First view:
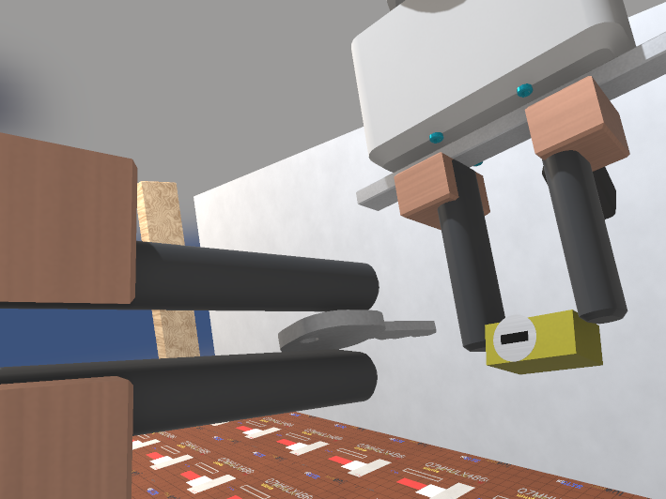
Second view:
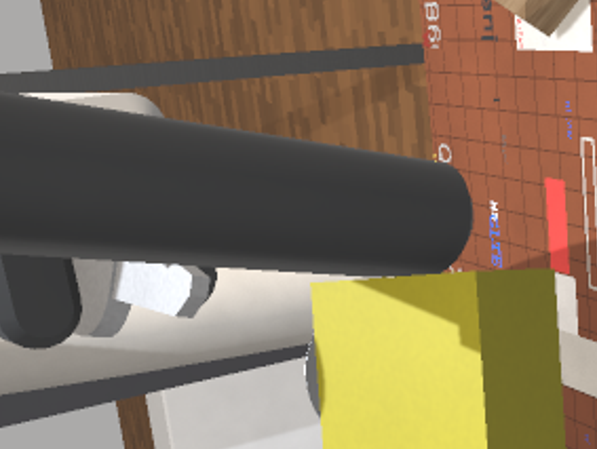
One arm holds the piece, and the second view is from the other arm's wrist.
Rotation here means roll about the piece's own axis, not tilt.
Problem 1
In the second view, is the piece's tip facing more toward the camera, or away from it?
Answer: toward
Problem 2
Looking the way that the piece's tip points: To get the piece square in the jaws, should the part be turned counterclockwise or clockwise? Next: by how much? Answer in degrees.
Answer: clockwise, 20°
